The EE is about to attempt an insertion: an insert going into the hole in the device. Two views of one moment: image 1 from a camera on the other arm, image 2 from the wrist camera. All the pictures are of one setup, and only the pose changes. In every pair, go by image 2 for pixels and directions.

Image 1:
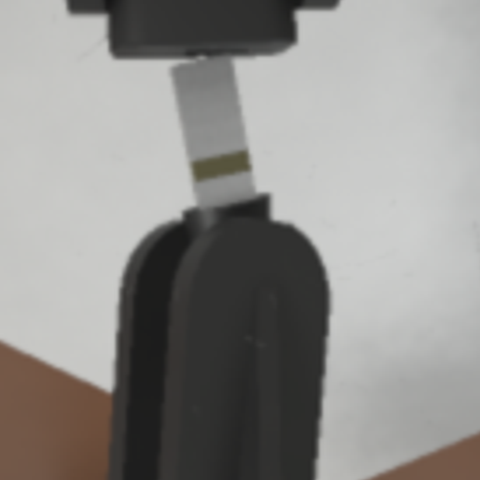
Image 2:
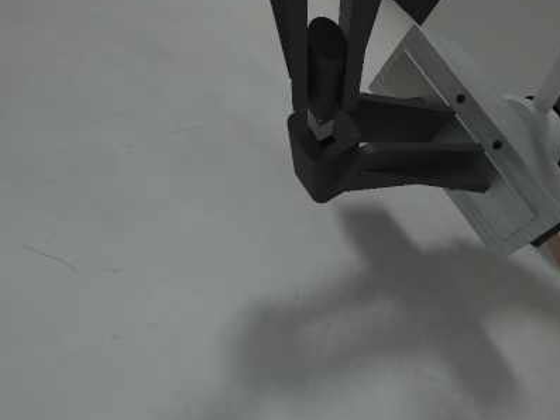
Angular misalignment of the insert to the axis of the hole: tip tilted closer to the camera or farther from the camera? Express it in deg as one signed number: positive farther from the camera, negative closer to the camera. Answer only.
9

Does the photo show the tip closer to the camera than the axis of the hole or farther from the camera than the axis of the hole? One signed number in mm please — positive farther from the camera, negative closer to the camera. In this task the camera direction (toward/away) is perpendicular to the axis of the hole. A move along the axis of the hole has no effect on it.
2.1

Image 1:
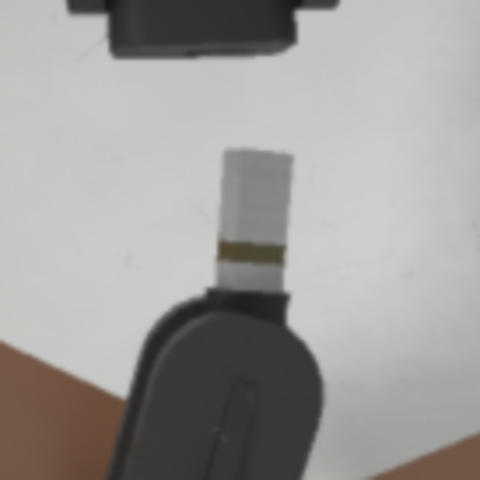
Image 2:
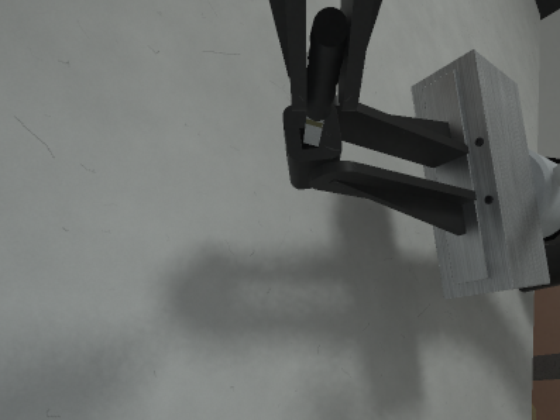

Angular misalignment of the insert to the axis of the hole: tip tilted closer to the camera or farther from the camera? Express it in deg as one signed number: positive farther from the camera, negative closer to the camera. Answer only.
-7

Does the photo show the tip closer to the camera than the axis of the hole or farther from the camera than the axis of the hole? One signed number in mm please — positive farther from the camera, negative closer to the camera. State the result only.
-4.4

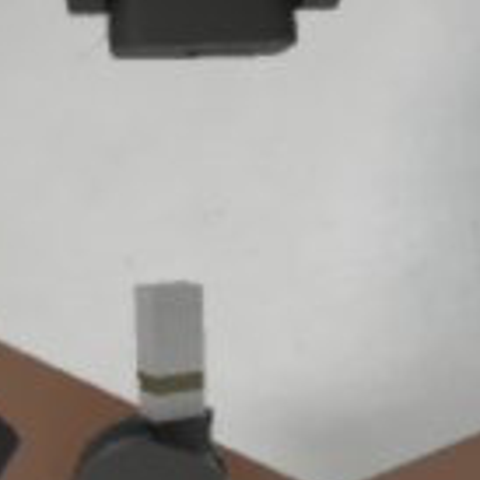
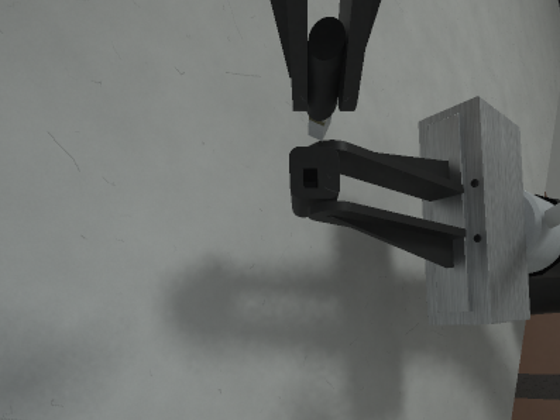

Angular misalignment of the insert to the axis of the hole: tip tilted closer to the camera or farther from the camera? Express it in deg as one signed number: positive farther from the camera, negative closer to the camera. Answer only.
-1

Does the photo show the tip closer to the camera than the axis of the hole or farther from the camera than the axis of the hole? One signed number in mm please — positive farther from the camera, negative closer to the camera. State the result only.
8.1
